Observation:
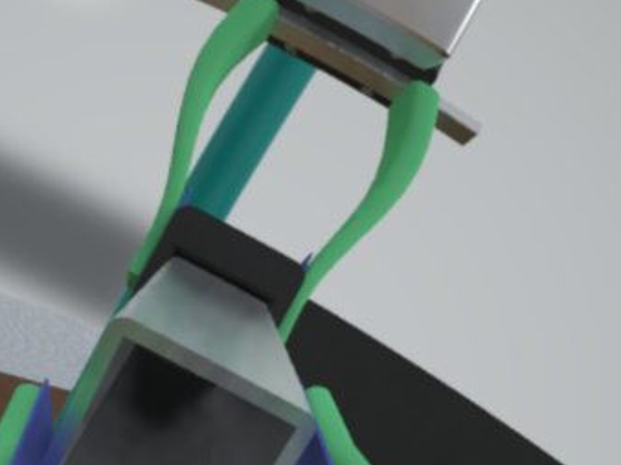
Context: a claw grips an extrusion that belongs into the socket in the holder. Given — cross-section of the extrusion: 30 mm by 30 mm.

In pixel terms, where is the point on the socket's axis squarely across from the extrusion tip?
(196, 325)
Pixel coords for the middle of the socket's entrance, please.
(197, 321)
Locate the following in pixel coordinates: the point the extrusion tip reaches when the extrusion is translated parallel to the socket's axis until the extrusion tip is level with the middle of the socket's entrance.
(196, 324)
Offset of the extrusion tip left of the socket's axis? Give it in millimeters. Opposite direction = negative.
+0.2
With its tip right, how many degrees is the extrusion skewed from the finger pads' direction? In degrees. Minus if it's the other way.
+4
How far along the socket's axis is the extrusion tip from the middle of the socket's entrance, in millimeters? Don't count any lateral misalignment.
Hard to tell when looking along the axis: probably 7 to 26 mm. A look from the side would settle it.
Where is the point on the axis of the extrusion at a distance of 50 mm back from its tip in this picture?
(185, 375)
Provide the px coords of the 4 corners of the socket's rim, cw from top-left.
(174, 248), (270, 300), (219, 393), (125, 344)
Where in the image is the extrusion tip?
(195, 328)
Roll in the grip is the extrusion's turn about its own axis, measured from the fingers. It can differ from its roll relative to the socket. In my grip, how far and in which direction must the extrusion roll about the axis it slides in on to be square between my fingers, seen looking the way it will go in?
27° counterclockwise
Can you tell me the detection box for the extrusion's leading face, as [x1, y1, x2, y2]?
[123, 254, 270, 399]
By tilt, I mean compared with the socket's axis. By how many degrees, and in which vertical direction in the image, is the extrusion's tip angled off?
4° up
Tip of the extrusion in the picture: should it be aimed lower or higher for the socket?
lower
